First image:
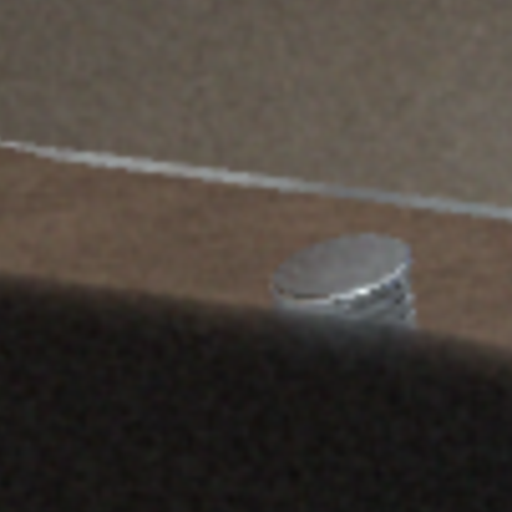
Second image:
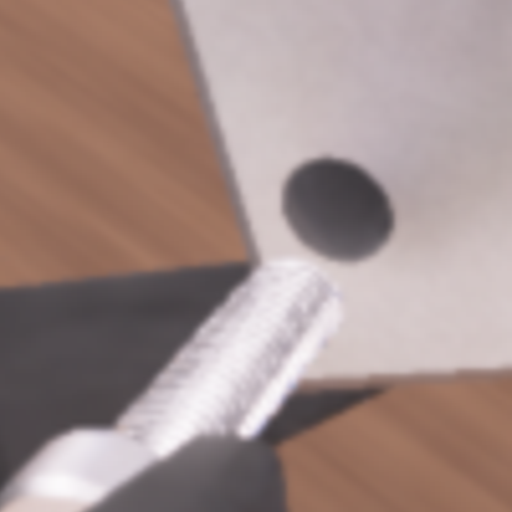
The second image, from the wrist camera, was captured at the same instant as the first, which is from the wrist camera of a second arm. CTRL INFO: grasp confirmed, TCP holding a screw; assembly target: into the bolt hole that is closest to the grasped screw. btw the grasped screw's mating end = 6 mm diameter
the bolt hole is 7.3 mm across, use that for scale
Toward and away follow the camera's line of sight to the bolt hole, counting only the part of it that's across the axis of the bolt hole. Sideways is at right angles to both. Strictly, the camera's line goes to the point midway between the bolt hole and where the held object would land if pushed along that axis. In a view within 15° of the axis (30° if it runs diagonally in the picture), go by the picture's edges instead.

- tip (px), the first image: (340, 263)
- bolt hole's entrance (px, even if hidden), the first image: (384, 128)
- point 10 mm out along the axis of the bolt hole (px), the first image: (398, 306)
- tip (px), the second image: (298, 300)
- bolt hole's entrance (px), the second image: (337, 210)
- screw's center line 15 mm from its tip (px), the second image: (196, 419)
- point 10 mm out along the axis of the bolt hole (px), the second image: (277, 277)
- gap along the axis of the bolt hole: 7.7 mm
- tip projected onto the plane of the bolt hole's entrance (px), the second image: (342, 249)
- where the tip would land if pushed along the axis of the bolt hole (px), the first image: (329, 125)
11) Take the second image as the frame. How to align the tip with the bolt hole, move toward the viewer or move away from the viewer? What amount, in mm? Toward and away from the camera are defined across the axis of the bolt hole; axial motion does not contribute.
toward, 2.0 mm
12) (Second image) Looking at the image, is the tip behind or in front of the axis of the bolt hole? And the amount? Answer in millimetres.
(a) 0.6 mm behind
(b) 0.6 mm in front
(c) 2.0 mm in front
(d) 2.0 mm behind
d
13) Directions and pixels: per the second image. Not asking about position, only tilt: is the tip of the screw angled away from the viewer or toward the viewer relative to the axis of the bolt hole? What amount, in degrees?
0.0°
